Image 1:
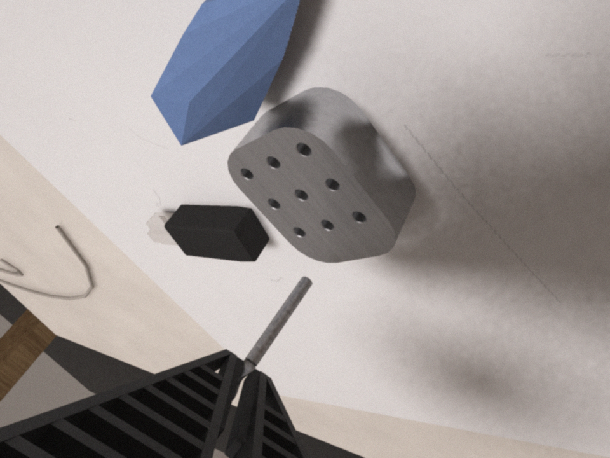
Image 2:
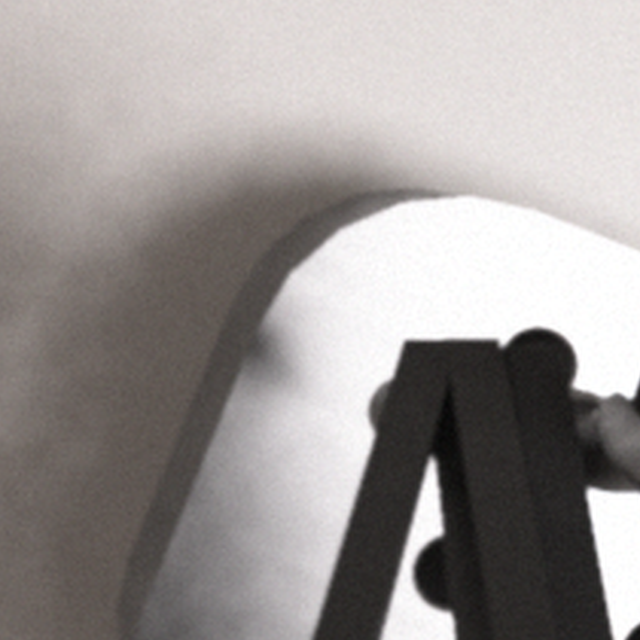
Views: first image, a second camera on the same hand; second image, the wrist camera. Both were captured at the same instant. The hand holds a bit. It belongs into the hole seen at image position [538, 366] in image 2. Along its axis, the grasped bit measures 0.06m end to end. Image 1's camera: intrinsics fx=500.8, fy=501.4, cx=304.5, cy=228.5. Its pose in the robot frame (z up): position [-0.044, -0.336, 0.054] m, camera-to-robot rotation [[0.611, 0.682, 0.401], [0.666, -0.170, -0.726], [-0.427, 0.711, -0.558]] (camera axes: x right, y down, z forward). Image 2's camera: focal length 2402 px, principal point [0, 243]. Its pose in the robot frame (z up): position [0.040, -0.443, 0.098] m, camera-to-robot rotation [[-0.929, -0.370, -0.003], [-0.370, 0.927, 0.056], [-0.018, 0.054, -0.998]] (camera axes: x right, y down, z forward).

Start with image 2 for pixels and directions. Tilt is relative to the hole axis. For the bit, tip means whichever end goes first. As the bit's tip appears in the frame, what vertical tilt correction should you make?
Tip tilted up

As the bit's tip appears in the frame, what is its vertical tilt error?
Tip tilted down

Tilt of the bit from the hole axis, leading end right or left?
left

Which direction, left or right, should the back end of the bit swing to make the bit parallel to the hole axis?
left

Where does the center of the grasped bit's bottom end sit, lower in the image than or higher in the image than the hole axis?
lower

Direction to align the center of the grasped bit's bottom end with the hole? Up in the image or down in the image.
up

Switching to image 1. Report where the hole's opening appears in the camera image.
[299, 232]

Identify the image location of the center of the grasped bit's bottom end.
[307, 279]

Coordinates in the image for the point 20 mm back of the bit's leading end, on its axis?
[266, 339]

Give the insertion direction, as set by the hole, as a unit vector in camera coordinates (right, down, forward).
[0.43, -0.71, 0.56]

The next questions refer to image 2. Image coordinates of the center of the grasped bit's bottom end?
[403, 412]

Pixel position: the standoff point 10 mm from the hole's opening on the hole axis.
[582, 389]

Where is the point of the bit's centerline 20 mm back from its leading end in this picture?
[523, 429]

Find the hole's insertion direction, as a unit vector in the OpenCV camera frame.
[0.02, -0.05, 1.00]

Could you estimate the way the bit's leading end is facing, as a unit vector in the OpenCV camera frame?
[-0.06, 0.04, 1.00]

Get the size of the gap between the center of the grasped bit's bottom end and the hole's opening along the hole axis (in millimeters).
12

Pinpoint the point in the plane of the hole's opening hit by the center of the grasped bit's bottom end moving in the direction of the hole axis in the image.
[368, 383]

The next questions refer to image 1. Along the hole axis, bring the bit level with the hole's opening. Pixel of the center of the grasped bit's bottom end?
[325, 248]

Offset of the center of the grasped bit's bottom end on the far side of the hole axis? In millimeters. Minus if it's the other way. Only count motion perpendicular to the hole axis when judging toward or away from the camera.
0

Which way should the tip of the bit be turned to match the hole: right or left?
Left

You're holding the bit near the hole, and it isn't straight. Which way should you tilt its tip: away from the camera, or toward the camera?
away
